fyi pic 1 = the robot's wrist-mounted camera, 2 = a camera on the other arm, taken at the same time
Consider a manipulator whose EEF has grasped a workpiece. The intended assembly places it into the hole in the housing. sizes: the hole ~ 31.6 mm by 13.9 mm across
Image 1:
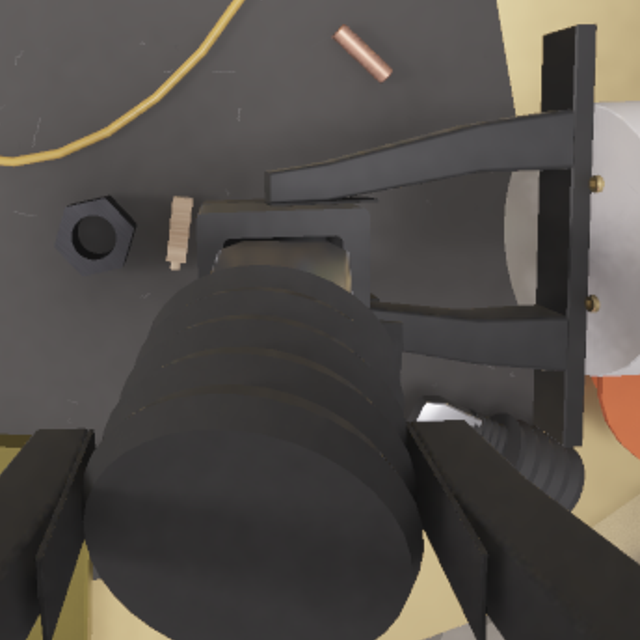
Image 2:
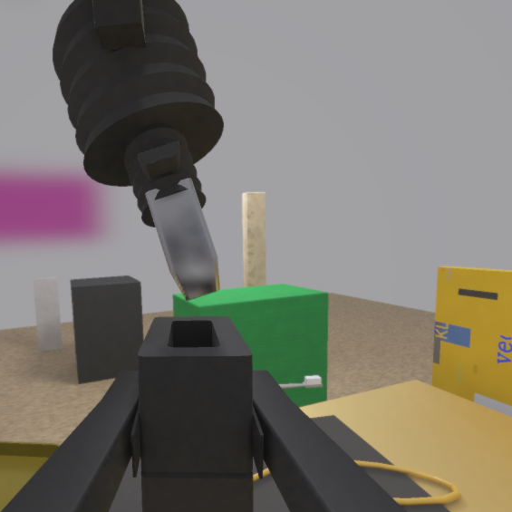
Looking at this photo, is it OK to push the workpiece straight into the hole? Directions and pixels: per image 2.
Not yet. Tilt the workpiece's rear end 17° right and 9° closer to the camera, pivoting on its tip. Move the workpiece 3 mm left. Then push it straight in.
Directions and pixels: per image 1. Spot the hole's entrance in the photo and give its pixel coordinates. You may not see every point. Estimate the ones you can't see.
(283, 263)
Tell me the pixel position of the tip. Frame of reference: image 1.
(285, 259)
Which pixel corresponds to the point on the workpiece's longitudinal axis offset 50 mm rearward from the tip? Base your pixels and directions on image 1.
(266, 382)
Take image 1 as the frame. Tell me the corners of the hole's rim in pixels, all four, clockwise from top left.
(222, 238), (343, 235), (343, 287), (224, 290)
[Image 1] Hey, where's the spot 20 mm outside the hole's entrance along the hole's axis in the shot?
(290, 277)
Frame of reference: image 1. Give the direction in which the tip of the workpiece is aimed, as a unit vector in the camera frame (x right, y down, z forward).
[0.20, -0.40, 0.89]
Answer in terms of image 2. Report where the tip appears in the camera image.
(201, 295)
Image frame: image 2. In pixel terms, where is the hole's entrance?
(192, 331)
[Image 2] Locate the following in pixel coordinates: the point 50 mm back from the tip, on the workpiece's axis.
(153, 147)
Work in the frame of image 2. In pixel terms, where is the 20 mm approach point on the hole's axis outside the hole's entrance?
(191, 266)
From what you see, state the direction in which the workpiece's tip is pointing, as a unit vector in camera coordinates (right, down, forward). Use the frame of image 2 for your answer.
[0.30, 0.95, -0.11]
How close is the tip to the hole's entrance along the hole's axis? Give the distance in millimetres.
11 mm
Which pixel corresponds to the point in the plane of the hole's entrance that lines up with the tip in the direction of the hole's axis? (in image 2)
(202, 331)
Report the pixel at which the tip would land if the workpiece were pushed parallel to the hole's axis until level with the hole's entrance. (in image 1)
(281, 252)
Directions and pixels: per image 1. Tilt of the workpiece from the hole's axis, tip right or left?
Right
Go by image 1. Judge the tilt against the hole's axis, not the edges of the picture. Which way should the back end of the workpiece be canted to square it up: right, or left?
It should be canted right.
